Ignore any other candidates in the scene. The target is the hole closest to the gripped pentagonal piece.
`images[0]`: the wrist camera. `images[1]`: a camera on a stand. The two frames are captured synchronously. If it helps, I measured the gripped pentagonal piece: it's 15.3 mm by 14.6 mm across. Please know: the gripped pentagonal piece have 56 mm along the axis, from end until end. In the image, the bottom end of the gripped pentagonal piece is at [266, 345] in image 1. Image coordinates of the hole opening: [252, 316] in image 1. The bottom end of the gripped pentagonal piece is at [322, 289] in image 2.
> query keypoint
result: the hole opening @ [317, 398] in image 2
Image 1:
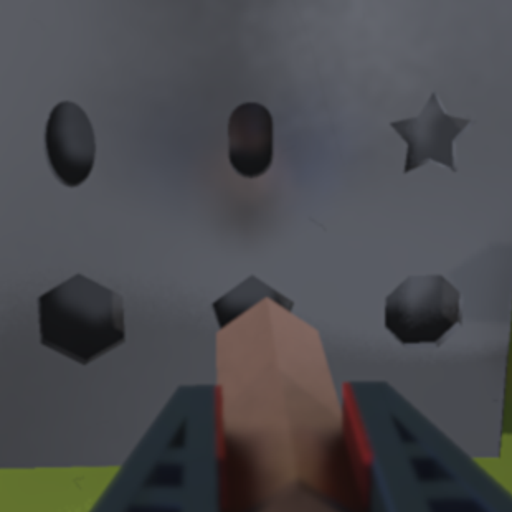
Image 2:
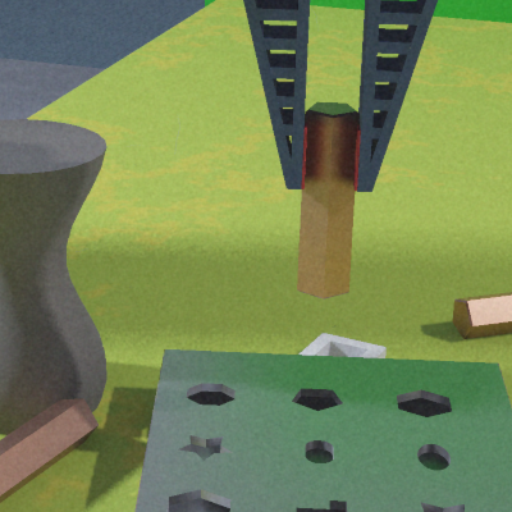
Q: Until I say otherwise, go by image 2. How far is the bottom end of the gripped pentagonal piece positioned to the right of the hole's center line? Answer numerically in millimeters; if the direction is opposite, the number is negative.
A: 0

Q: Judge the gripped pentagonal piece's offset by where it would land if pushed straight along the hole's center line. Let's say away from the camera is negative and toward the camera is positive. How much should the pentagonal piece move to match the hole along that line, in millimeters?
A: -10 mm

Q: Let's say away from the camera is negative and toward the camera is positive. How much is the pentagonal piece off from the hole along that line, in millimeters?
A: +10 mm

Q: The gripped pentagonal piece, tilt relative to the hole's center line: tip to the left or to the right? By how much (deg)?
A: 0°
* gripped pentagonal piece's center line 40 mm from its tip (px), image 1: [286, 474]
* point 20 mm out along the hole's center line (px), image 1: [257, 355]
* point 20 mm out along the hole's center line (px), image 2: [320, 340]
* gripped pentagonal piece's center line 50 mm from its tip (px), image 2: [331, 127]
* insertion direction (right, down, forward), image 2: [-0.02, 0.94, 0.34]
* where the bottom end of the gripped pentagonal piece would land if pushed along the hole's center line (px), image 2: [316, 413]
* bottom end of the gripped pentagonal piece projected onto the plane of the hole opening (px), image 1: [254, 266]
